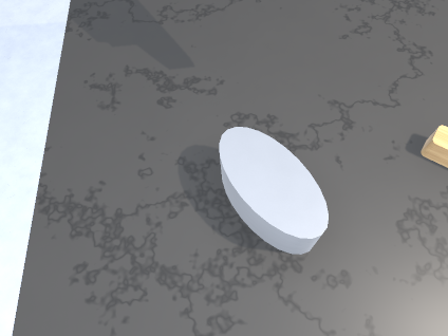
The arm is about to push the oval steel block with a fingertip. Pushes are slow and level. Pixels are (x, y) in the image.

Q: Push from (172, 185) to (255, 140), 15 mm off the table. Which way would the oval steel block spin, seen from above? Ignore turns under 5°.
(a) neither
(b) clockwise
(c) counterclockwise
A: b
